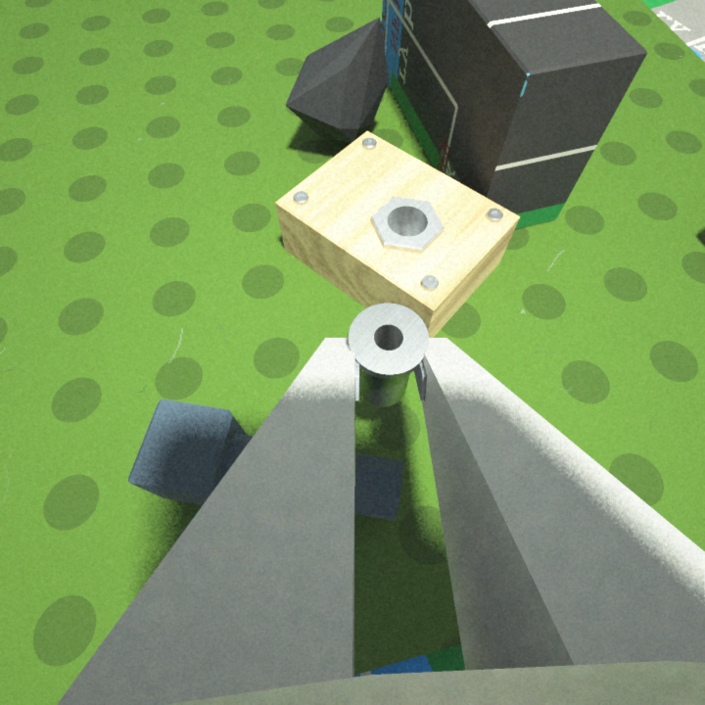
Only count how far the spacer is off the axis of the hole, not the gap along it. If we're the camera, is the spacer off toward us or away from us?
toward us

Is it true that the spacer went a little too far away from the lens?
No

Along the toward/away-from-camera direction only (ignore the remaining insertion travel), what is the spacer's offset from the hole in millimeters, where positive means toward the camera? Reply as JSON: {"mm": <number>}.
{"mm": 50.6}

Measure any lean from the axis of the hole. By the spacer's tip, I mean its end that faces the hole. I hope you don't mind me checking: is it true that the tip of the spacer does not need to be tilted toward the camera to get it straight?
No
